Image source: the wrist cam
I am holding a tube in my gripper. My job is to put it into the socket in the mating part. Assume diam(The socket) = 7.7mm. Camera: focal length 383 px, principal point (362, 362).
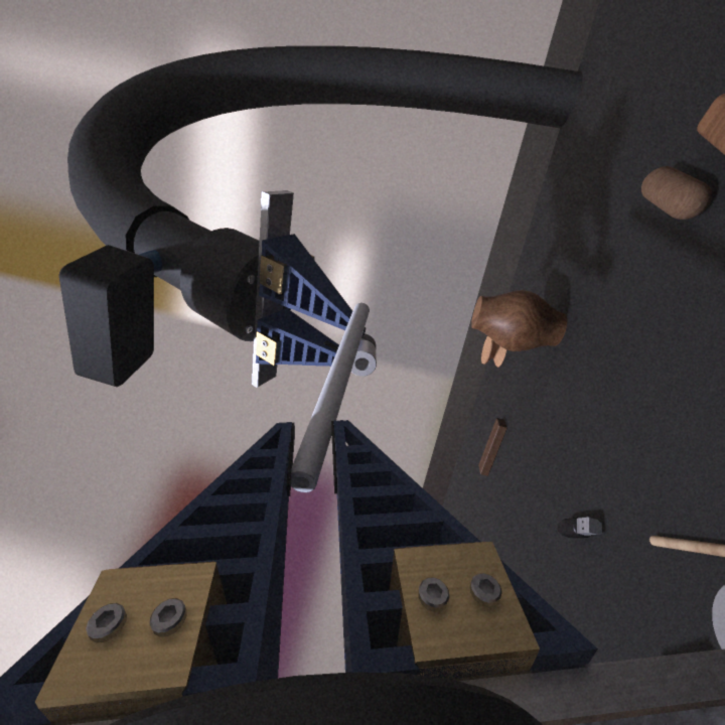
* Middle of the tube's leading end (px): (361, 309)
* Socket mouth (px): (362, 364)
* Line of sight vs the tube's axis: 25 deg
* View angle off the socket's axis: 29 deg
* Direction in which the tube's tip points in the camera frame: [0.14, -0.52, 0.84]
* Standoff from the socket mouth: 0.6 mm
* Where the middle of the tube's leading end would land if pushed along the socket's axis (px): (361, 309)
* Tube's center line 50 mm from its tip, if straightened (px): (359, 358)
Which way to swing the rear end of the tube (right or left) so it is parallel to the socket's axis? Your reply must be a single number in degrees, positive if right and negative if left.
7
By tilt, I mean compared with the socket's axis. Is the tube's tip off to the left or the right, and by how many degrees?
The right, 7°
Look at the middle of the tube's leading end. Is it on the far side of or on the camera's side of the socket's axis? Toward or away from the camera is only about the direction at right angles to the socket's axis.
Camera's side
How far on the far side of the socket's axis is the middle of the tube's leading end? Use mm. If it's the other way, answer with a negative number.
-30.6
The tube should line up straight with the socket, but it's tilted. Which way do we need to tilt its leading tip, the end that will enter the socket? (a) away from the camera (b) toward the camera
a
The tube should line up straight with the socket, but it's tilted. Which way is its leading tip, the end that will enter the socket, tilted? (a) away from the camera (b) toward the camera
b
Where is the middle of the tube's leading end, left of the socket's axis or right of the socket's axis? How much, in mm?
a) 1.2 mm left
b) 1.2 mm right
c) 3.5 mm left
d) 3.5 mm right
a
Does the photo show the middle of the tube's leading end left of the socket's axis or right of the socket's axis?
Left
